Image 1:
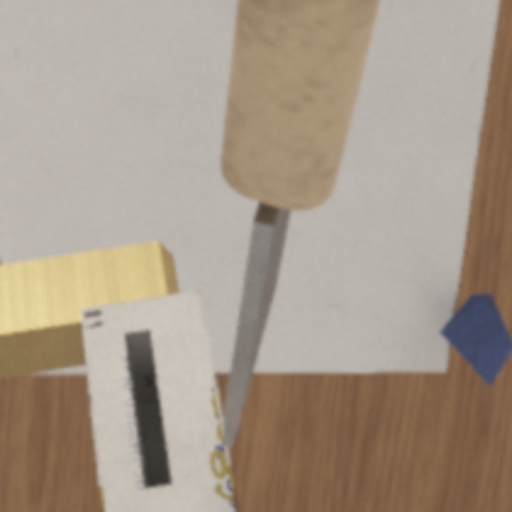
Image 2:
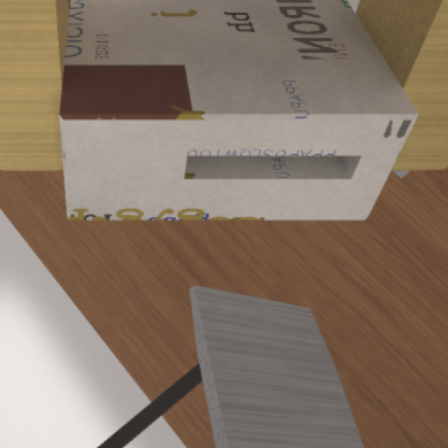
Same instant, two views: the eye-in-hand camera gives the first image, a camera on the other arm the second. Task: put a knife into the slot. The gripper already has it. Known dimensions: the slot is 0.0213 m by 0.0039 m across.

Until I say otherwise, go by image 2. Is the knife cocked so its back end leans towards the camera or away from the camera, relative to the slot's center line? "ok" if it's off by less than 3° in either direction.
away

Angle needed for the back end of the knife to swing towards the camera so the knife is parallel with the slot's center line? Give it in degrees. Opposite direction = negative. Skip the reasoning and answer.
6

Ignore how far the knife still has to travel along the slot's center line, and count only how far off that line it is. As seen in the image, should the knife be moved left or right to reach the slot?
Right

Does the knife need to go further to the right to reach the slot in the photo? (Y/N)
Y

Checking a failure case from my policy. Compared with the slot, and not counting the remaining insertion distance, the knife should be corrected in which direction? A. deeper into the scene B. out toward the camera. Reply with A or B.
B

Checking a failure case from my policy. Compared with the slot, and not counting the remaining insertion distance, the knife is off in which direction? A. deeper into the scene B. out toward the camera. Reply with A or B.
A

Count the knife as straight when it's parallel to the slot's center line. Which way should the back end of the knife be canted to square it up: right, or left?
It should be canted left.

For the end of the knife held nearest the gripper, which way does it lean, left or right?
right

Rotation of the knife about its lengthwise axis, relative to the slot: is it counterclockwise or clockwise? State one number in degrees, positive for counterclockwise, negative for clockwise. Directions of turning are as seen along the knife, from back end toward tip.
-26

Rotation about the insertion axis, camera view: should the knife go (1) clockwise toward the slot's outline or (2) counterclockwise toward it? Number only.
2
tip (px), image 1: [245, 378]
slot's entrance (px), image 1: [147, 405]
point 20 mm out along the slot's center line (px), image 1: [139, 356]
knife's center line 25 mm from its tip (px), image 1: [261, 287]
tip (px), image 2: [252, 298]
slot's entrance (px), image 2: [270, 167]
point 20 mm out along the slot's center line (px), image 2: [311, 302]
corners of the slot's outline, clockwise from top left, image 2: [187, 155], [361, 155], [351, 179], [183, 179]
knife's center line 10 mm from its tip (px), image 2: [273, 373]
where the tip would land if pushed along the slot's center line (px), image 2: [239, 238]
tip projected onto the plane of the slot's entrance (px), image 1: [245, 402]

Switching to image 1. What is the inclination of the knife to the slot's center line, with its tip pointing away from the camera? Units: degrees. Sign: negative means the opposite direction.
-5

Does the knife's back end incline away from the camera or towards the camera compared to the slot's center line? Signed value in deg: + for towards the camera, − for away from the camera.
-5

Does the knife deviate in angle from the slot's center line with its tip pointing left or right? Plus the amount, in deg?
left, 4°

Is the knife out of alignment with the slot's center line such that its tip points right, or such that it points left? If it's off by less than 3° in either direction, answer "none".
left
